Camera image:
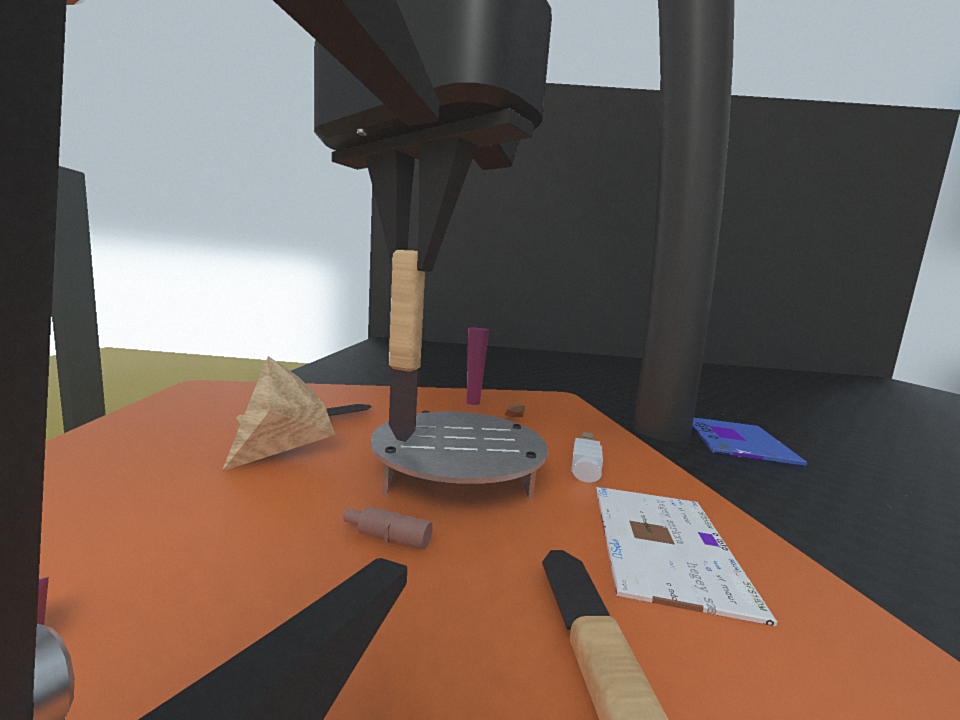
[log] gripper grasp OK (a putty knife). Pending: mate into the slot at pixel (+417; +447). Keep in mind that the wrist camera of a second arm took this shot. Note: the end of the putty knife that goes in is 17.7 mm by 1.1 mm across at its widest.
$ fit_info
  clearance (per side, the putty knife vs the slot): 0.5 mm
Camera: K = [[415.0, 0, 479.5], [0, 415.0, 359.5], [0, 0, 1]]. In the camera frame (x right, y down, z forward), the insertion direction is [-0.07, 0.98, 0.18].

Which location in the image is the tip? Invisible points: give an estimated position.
(401, 440)

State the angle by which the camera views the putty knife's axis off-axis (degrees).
68°

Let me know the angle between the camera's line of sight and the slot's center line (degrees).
68°

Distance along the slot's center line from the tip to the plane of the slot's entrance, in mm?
4.0 mm

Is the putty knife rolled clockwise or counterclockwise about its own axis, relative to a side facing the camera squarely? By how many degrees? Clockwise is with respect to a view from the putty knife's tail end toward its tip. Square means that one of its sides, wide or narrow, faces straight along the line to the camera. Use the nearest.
Clockwise, 33°

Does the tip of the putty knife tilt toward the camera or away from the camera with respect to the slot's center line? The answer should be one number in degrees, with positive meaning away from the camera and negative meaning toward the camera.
0

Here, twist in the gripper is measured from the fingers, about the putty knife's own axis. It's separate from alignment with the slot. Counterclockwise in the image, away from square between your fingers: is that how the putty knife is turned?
Yes

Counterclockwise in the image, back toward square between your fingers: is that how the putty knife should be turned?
No

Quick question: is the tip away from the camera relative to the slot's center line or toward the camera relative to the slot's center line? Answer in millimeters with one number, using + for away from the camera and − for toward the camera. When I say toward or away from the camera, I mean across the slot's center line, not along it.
-0.1

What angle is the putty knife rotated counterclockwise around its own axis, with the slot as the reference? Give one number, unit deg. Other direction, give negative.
-28

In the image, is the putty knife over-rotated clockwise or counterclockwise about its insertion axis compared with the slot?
clockwise

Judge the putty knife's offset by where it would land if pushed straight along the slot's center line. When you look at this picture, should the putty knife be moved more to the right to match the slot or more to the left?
right

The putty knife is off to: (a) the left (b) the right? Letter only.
a
